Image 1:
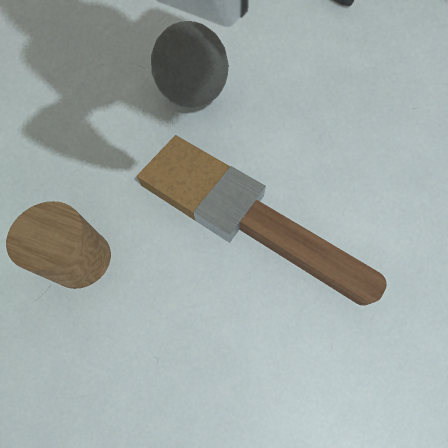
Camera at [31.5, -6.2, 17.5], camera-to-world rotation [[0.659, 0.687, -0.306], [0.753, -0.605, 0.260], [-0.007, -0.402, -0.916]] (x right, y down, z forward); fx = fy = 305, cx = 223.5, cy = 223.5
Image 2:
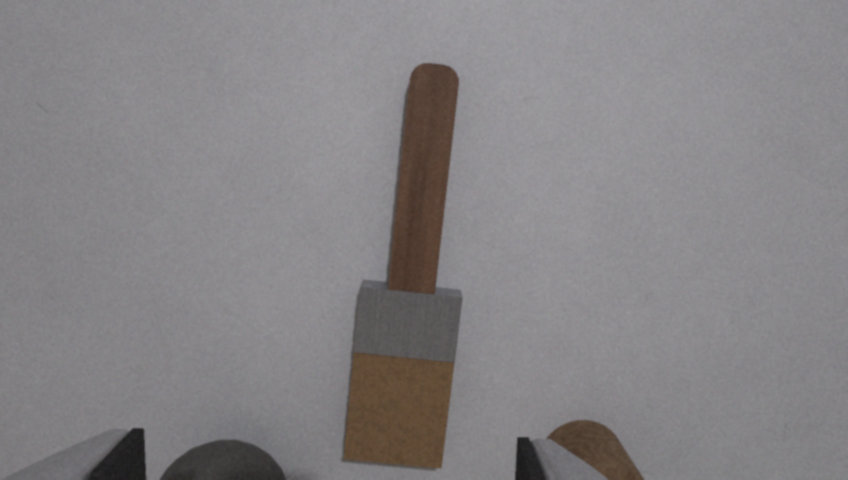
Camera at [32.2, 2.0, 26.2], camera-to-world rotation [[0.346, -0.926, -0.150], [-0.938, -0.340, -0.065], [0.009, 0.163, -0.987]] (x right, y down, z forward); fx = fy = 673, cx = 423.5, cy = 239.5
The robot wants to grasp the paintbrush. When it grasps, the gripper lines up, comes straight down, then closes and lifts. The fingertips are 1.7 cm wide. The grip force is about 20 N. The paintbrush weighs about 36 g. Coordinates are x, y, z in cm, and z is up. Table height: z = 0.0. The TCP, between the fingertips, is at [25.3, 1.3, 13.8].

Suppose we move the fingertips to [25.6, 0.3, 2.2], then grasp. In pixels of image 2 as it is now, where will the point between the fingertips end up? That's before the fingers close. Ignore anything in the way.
[398, 315]

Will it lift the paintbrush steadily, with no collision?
No.

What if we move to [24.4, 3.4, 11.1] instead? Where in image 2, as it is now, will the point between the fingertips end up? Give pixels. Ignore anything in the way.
[248, 421]
